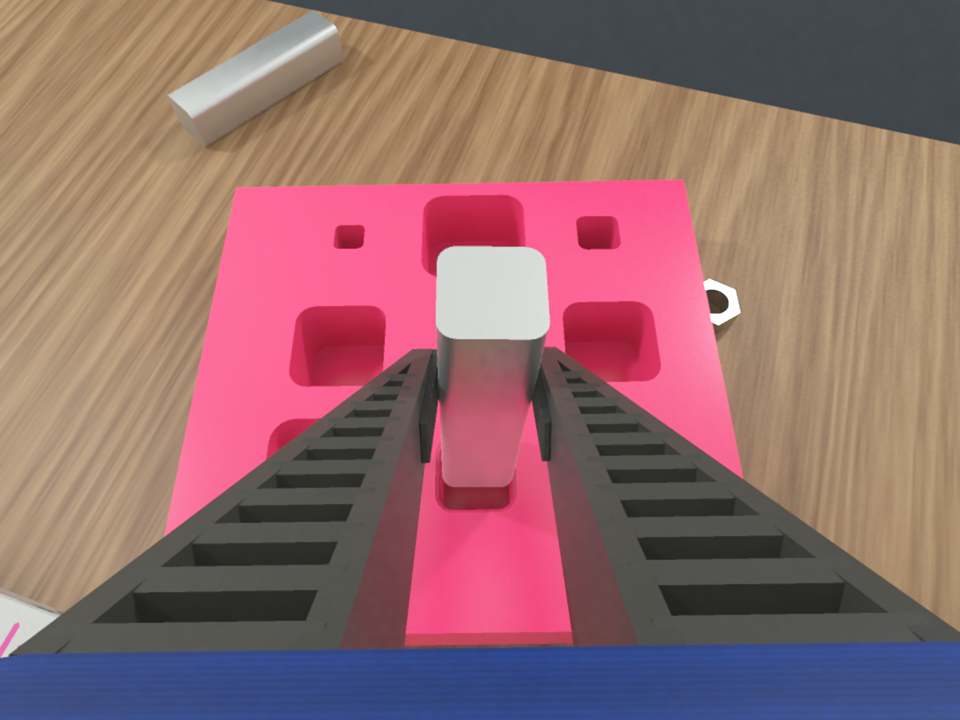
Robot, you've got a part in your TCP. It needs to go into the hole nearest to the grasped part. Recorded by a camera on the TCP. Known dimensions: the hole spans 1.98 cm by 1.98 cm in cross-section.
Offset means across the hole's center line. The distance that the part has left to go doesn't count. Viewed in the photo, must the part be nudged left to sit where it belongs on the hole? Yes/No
Yes
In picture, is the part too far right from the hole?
Yes
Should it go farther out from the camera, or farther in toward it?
Farther in toward the camera, 2.3 mm.
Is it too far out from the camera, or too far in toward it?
Too far out from the camera, 2.3 mm.
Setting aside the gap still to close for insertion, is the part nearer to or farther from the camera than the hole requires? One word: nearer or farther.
farther
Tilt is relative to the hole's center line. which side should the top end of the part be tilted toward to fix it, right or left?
left
